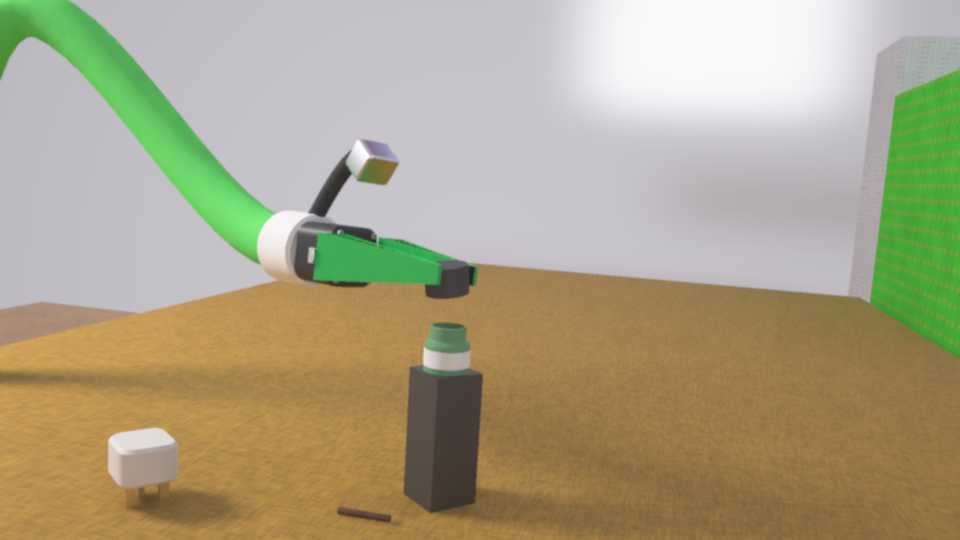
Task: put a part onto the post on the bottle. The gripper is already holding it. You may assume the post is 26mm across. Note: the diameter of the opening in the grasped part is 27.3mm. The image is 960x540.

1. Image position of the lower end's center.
[447, 293]

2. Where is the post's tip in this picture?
[448, 325]

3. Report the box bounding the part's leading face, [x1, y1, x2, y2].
[425, 287, 469, 299]

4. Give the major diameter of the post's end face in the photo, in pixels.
35 px

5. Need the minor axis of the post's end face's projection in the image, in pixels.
7 px

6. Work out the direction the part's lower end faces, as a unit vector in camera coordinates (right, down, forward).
[0.06, 0.97, 0.22]

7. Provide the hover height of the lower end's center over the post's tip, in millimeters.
22.2 mm

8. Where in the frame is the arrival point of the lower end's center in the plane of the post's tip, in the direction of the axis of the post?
[445, 324]

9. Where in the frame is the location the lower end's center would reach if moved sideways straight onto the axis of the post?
[450, 294]

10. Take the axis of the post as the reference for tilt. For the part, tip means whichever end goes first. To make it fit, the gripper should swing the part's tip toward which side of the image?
Left

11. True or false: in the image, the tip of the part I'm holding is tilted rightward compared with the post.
True

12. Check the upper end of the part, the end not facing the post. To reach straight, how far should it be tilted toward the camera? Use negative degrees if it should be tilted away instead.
-6°

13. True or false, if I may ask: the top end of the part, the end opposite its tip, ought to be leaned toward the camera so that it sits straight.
False

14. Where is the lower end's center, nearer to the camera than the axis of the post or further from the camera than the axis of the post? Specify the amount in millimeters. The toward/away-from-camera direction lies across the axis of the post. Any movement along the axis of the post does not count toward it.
Unclear from this view: somewhere between 7.0 mm nearer and 8.0 mm further. I'd look again from closer, or from another side.

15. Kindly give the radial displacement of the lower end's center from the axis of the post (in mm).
5.4 mm
